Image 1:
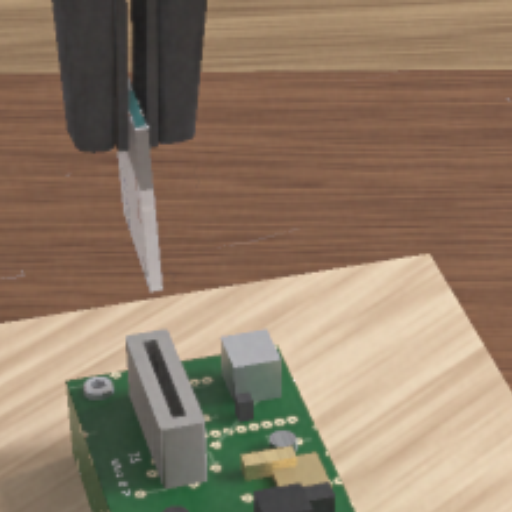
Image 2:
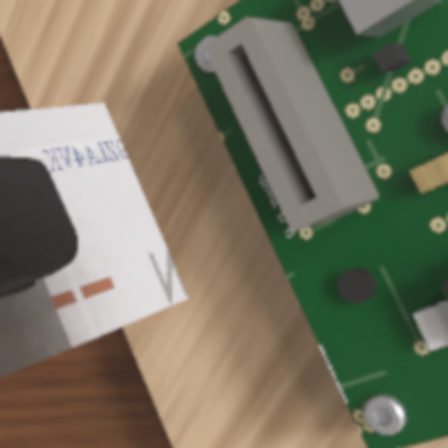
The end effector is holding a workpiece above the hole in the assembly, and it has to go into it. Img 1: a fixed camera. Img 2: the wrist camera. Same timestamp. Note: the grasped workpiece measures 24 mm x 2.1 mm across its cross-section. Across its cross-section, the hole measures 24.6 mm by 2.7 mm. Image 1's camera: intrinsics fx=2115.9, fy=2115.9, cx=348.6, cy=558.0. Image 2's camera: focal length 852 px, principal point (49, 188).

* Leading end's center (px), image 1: (142, 251)
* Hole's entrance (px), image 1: (164, 377)
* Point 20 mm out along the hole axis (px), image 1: (158, 288)
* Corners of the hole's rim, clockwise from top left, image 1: (142, 341), (156, 339), (186, 415), (172, 418)
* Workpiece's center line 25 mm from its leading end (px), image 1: (130, 126)
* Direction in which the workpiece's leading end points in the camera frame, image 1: [0.01, 0.72, 0.69]
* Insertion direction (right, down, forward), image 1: [-0.01, 0.75, 0.66]
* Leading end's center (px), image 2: (139, 201)
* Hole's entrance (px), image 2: (270, 123)
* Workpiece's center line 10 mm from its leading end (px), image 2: (84, 215)
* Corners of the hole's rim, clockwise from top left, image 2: (226, 52), (241, 43), (317, 197), (300, 205)
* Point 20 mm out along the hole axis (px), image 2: (197, 128)
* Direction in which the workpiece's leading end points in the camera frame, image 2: [0.65, -0.13, 0.74]
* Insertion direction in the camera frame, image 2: [0.65, -0.09, 0.76]
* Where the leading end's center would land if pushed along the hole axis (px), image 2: (270, 179)
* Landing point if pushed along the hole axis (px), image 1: (153, 403)
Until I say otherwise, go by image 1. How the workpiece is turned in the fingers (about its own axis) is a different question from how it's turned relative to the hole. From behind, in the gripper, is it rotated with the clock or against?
with
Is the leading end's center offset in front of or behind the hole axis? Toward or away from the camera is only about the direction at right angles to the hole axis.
In front
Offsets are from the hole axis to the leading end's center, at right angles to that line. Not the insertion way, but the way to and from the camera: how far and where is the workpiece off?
8 mm too close to the camera
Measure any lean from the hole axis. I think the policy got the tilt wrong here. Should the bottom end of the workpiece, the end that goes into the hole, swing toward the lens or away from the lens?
toward
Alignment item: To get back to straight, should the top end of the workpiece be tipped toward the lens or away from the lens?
The top end should be tipped 2.2° away from the lens.
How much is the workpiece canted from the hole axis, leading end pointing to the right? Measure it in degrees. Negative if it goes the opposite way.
+1.4
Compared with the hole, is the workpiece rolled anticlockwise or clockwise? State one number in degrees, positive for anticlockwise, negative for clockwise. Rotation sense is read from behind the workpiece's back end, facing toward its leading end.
-1.8
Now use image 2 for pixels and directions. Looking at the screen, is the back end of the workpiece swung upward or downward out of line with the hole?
downward
